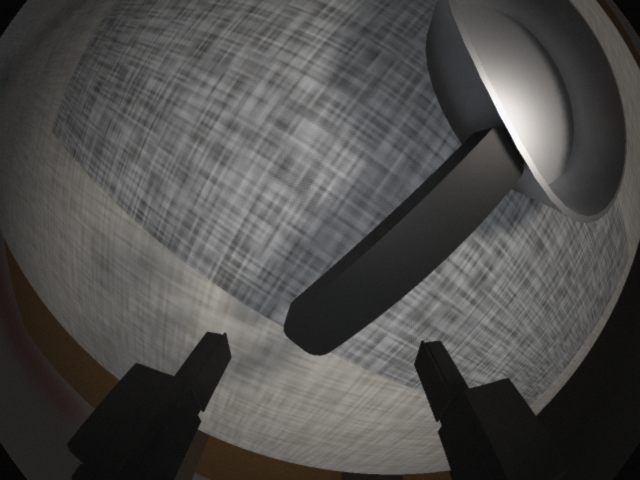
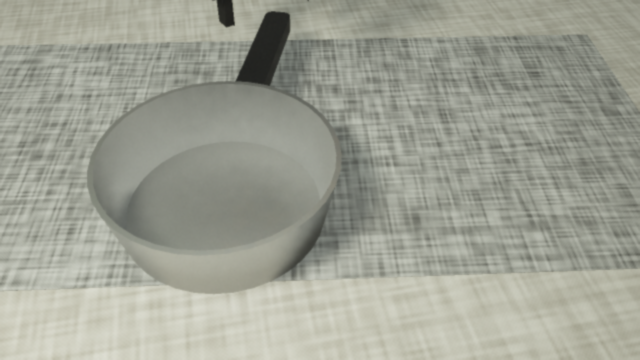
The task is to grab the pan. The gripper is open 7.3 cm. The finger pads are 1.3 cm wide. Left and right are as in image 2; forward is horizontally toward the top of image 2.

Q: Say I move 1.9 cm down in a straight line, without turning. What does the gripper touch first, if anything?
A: Nothing
